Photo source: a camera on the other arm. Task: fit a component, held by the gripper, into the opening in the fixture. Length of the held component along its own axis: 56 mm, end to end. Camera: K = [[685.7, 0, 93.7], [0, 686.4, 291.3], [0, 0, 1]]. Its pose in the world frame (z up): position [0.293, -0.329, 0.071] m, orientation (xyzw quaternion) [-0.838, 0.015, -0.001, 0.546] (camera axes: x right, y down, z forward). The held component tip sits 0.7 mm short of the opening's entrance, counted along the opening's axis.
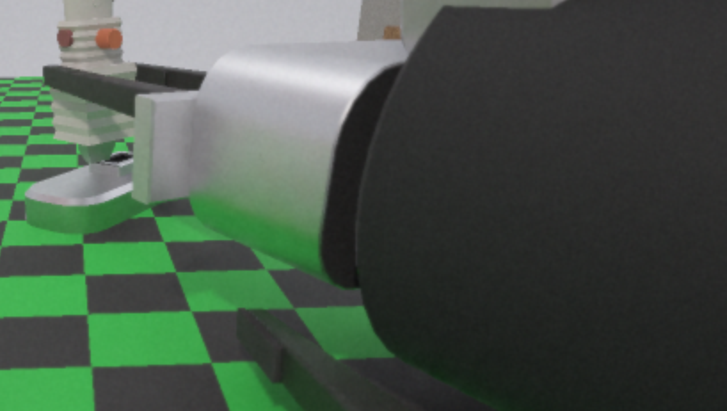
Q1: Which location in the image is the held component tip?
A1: (97, 160)

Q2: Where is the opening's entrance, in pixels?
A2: (119, 157)

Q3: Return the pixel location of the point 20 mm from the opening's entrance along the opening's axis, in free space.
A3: (119, 100)

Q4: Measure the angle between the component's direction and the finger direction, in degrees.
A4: 92.4 deg

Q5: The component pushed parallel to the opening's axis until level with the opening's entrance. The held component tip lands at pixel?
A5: (97, 162)

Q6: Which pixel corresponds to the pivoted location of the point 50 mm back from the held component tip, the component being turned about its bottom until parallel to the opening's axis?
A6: (95, 5)

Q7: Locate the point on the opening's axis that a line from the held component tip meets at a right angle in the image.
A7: (119, 155)

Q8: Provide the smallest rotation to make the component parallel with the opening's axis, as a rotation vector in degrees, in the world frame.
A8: [0, 3, 0]

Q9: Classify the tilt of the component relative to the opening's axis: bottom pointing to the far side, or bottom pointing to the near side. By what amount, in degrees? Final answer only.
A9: near side, 0.2 deg

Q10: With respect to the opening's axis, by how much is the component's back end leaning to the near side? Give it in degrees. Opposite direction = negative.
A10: -0.2

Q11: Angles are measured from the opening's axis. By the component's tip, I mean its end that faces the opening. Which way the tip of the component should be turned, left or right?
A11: It should be turned to the left.

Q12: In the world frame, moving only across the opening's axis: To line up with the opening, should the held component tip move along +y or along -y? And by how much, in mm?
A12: Hard to tell from this view: somewhere between 3.0 mm +y and 15.0 mm +y. I'd look again from closer, or from another side.

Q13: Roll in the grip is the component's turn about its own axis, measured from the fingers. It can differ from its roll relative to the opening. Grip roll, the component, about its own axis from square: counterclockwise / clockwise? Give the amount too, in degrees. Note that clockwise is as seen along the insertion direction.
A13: counterclockwise, 7.4 deg

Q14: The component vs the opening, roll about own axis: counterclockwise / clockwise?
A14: clockwise

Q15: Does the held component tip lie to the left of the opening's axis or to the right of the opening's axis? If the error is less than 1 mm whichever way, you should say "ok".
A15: left

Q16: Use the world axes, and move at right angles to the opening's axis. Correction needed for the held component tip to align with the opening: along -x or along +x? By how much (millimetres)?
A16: +x, 8.0 mm

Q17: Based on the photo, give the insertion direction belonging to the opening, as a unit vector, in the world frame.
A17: [0.00, 0.00, -1.00]

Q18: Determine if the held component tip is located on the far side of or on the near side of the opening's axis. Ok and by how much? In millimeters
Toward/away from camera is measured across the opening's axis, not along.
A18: Unclear from this view: somewhere between 14.0 mm to the near side and 2.0 mm to the near side. I'd look again from closer, or from another side.
